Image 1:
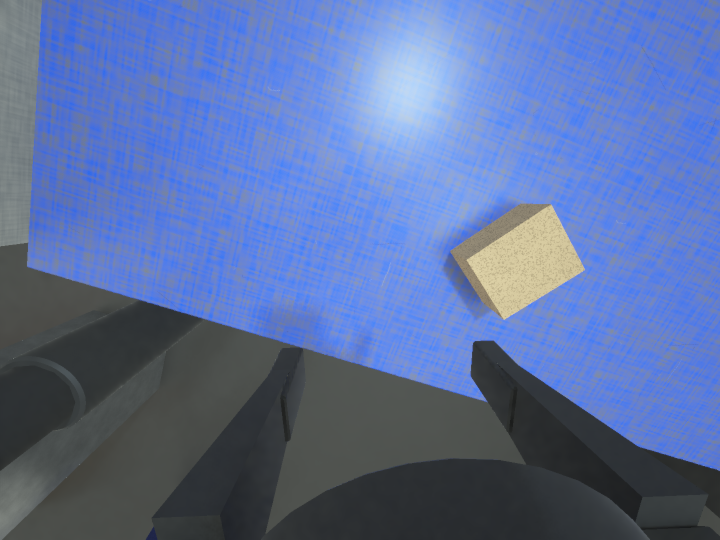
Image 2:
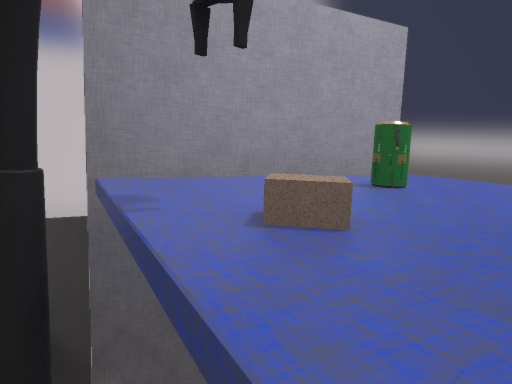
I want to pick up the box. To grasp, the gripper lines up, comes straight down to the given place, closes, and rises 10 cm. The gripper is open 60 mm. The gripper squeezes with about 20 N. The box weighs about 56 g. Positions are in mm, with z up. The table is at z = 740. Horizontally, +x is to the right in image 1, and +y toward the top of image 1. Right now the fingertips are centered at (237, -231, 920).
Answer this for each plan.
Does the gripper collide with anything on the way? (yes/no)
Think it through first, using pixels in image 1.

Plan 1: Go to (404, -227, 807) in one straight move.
Path of the gripper's tip: (388, 362) to (588, 271)
Height above the table: 180 mm to 67 mm
Nothing is in the way.
Answer: no
